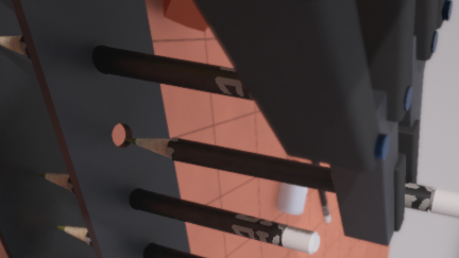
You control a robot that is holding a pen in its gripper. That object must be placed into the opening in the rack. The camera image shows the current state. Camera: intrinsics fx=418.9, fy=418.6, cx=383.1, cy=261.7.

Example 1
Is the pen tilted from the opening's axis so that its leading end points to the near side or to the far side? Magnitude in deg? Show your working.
If it were straight, the pen would be seen about 46° from end-on
It's seen about 49° from end-on
Its rear end leans 49 - 46 = 3° to the far side, so its leading end points to the near side
Final answer: 3° to the near side
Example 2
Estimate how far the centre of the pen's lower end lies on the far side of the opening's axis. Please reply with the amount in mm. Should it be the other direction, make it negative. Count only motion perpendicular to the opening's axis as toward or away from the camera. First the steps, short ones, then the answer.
Leading end at (126, 139), opening at (122, 135)
Gap along the axis ≈ 0.2 mm
Pushed straight in, it lands at (125, 139)
Its miss has a component of 3.4 px to the far side
Scale that way ≈ 2.65 px/mm
Offset = 3.4 / 2.65 = 1.3 mm
Final answer: 1.3
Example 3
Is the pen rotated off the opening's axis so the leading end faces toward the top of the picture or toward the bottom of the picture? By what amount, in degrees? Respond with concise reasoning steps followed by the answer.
Leading end at (126, 139)
50 mm back along its center line: (272, 168)
If it were straight, that would be at (266, 170)
The difference has a component of 3.1 px toward the top of the picture
At about 3.38 px/mm, that's 3.1 / 3.38 = 0.9 mm
Its rear end leans asin(0.9 / 50) = 1° that way, so its leading end points toward the bottom of the picture
Final answer: 1° down
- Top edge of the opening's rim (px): (124, 123)
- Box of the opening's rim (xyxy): [112, 123, 132, 148]
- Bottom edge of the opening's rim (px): (121, 147)
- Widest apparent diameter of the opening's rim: 25 px
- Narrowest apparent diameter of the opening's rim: 20 px
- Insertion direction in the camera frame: [-0.95, -0.24, 0.19]
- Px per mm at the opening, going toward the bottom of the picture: 3.2
